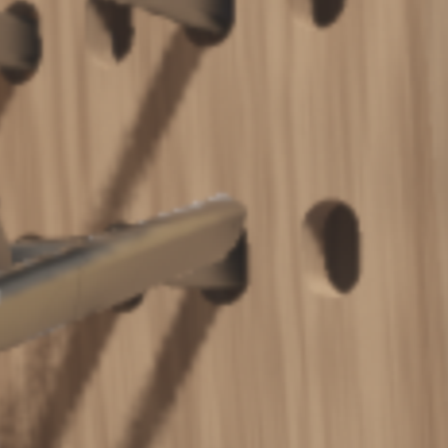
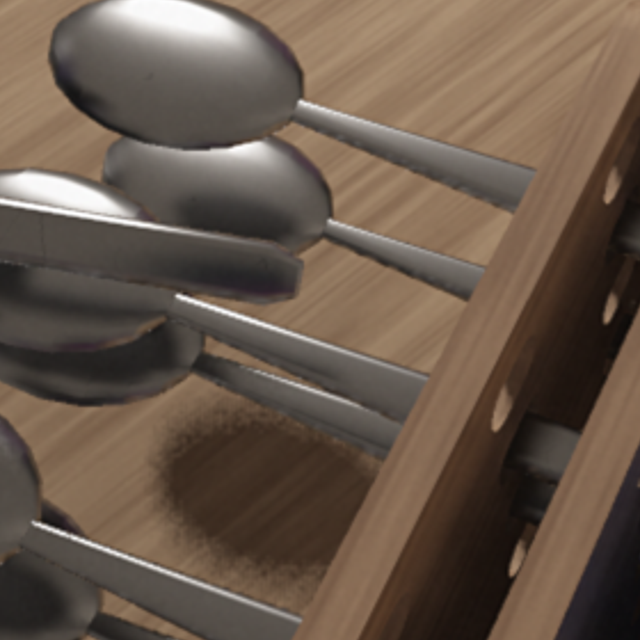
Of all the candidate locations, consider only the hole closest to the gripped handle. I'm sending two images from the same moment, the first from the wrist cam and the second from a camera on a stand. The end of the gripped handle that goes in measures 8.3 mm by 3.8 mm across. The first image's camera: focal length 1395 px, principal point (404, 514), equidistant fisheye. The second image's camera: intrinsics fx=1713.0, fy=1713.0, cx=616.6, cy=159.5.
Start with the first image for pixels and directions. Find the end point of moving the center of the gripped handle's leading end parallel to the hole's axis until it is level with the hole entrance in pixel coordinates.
(332, 227)
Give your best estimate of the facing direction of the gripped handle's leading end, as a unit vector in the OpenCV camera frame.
[0.38, -0.36, 0.85]
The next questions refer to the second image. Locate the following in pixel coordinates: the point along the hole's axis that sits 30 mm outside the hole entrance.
(255, 284)
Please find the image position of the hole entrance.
(467, 364)
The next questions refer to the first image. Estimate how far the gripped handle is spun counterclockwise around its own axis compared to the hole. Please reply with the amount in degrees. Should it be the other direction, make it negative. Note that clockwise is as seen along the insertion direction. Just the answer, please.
-31
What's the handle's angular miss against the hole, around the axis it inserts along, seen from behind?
31 degrees clockwise
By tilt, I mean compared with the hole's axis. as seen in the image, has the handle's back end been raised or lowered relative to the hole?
it's been lowered.
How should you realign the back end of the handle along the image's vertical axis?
Tilt it up
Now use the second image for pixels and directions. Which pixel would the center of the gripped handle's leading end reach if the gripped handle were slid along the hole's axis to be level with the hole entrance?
(476, 345)
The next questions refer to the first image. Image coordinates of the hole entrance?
(331, 248)
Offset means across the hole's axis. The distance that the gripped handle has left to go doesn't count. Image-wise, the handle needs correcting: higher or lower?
Lower
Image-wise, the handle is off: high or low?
High
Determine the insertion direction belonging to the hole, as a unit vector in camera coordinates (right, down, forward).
[0.40, -0.16, 0.90]
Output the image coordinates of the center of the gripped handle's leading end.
(235, 222)
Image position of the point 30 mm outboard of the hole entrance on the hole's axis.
(211, 245)
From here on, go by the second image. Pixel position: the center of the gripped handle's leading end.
(299, 279)
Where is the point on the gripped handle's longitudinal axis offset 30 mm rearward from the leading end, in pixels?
(76, 241)
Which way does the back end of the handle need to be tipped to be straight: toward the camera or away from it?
The back end needs to be tipped away from the camera.
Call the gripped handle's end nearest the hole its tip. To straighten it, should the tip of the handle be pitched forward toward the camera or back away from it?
The tip should be pitched forward toward the camera.
